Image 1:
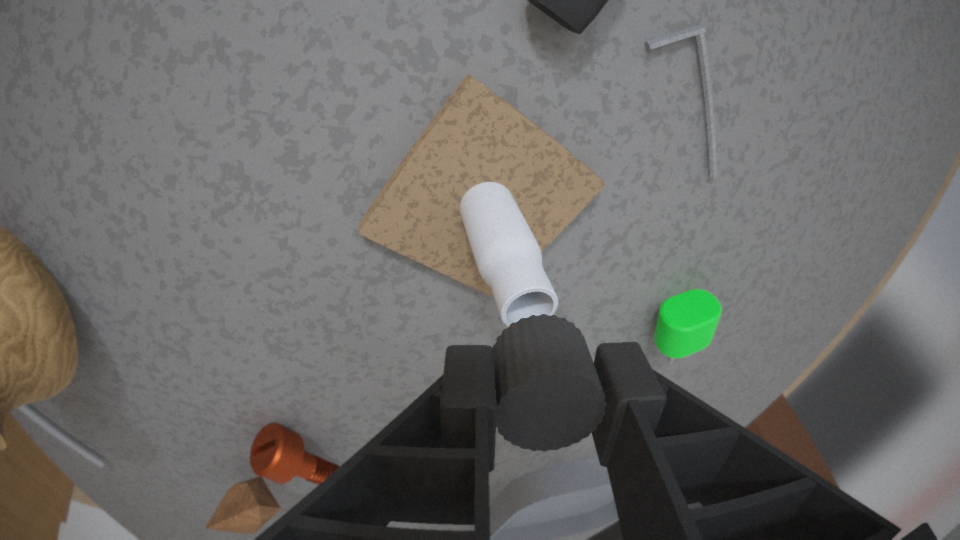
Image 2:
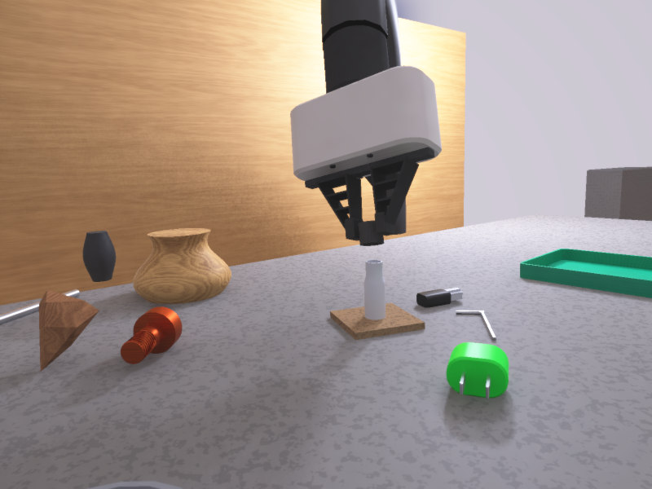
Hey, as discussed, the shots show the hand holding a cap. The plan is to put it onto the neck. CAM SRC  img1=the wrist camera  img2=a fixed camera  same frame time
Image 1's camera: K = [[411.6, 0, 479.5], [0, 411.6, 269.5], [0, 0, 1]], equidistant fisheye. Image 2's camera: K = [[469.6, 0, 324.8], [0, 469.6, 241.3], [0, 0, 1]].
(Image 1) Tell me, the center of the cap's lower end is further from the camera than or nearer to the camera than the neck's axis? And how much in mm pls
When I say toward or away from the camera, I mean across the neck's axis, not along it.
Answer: Nearer, 1.9 mm

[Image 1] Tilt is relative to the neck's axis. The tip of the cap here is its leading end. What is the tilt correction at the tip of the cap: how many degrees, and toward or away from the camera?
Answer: 18° toward the camera

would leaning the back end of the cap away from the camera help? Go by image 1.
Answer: yes

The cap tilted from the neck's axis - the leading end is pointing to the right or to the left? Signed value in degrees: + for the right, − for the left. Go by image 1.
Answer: 6
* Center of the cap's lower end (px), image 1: [539, 354]
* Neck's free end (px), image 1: [530, 309]
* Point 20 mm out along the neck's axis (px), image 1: [559, 381]
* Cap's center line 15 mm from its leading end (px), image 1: [549, 407]
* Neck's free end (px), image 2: [374, 261]
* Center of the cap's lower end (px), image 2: [371, 244]
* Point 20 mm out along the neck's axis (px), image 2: [373, 236]
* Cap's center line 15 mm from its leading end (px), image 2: [370, 225]
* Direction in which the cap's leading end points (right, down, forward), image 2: [0.06, 0.98, -0.16]
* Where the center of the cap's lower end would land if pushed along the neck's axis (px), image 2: [372, 260]
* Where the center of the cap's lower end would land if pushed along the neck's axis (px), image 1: [521, 307]
